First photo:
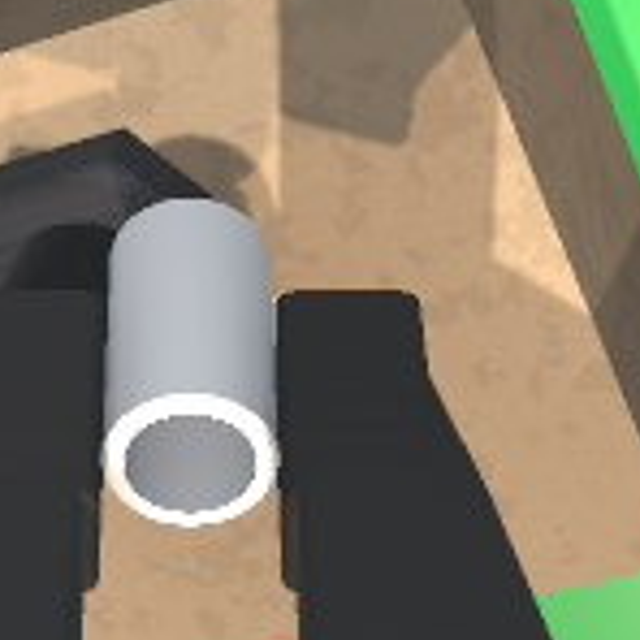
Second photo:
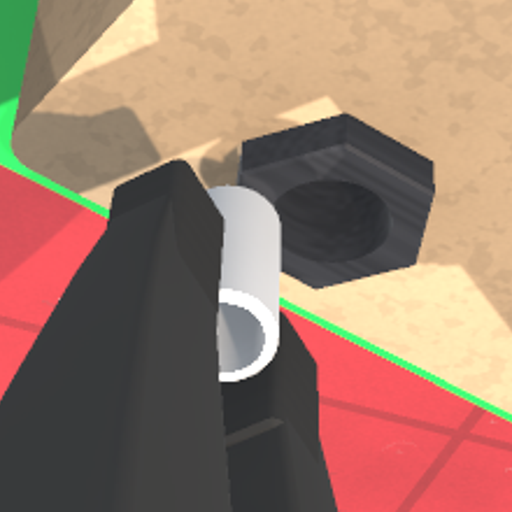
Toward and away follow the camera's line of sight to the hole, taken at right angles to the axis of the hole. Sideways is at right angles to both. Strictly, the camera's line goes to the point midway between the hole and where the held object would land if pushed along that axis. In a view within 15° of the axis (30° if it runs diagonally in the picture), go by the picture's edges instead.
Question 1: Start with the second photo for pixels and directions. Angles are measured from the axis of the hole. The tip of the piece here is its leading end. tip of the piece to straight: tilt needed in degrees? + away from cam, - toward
-16°

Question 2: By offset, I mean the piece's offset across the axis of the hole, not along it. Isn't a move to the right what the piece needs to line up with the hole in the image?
Yes

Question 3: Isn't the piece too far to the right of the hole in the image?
No

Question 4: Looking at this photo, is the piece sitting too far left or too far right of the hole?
It's sitting too far left.

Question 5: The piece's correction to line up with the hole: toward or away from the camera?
Away

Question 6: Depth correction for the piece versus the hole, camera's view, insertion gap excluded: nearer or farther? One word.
farther
